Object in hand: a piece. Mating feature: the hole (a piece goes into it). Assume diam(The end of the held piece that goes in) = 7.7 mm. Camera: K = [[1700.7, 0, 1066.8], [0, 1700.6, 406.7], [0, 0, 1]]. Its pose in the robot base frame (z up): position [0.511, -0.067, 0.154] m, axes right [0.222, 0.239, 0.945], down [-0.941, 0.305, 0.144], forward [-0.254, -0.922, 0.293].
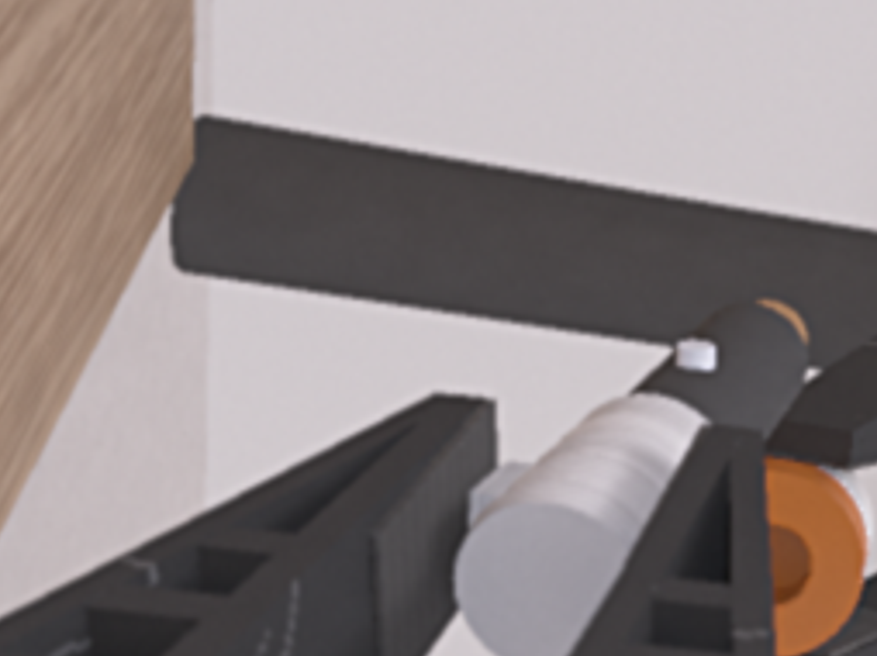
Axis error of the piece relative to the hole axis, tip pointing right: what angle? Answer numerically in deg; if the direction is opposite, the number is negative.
6.6

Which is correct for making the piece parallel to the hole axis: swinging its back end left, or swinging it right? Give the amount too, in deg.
Right, 6.6 degrees

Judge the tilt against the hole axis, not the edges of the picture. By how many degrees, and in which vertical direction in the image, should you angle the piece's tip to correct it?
9.3° down

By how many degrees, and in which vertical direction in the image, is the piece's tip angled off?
9.3° up

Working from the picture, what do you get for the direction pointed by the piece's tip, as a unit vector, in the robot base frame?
[0.03, -0.96, 0.28]

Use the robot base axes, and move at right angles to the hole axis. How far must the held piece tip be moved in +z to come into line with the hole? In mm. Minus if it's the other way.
3.5

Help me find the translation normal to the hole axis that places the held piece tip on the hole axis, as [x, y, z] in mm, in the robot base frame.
[-23.4, 4.4, 3.5]

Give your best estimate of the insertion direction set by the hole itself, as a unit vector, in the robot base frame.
[-0.15, -0.97, 0.20]

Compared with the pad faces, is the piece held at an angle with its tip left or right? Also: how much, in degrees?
Right, 1.6 degrees

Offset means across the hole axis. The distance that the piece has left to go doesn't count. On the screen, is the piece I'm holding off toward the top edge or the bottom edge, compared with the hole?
top

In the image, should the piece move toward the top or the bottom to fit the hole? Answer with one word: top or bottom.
bottom

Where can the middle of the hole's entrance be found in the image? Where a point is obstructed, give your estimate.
(767, 565)

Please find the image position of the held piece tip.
(769, 337)

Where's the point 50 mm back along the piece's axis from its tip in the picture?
(626, 501)

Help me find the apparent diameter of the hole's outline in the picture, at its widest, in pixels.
85 px

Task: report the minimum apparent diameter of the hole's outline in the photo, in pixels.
82 px

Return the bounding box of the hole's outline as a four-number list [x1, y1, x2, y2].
[725, 524, 809, 606]

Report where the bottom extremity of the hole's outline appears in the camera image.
(768, 606)

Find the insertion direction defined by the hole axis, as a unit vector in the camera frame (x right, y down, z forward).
[-0.07, -0.13, 0.99]

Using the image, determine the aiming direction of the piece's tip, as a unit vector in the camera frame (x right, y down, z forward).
[0.04, -0.28, 0.96]

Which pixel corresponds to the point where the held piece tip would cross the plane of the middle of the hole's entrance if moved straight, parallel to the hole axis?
(770, 336)
